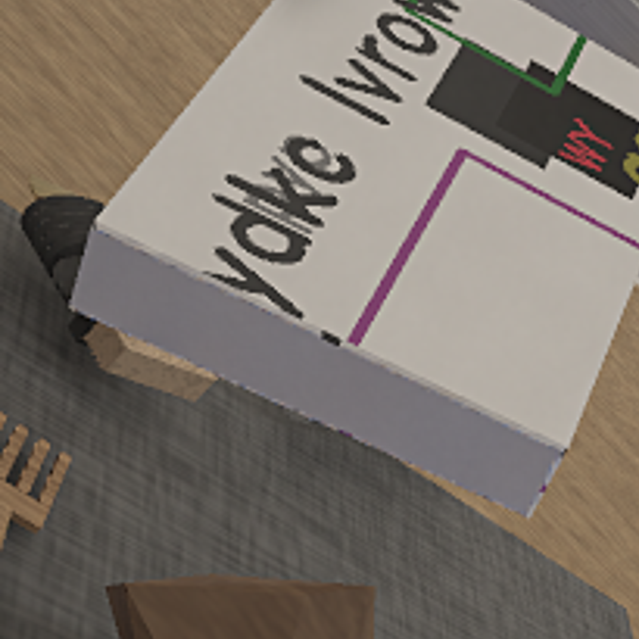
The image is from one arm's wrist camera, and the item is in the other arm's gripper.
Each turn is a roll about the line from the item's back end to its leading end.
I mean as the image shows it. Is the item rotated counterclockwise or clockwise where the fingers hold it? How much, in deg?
18.3° counterclockwise
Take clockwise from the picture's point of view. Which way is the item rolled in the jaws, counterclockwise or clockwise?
Counterclockwise
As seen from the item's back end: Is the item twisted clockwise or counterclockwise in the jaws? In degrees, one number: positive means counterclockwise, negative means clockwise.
-18.3
